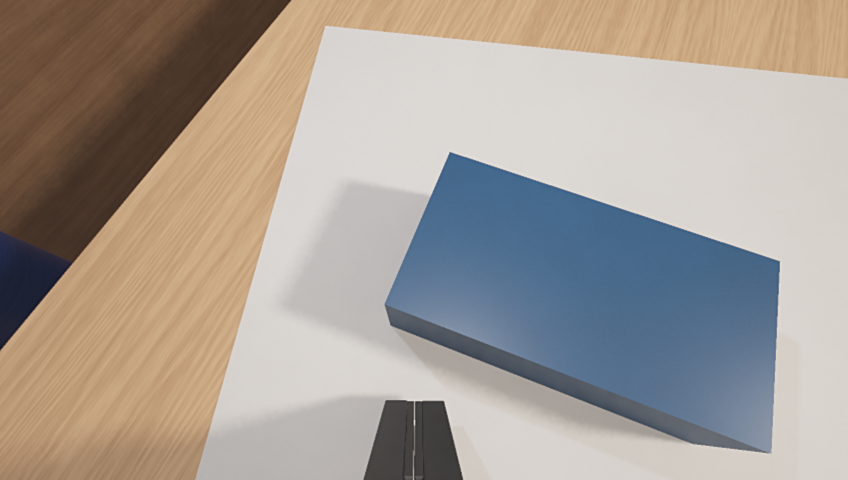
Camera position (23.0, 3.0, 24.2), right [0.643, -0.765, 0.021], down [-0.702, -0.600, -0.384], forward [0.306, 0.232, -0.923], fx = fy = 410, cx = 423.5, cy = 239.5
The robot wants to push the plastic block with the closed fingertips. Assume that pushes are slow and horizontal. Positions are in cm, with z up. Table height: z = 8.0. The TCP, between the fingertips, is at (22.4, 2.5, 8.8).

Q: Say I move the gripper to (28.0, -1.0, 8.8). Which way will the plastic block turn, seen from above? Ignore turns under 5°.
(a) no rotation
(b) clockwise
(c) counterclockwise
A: c

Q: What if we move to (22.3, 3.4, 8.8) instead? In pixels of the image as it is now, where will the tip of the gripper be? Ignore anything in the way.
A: (394, 418)

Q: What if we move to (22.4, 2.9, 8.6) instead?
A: (407, 425)

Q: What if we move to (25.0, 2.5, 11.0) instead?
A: (467, 367)

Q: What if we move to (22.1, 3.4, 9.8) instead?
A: (386, 423)
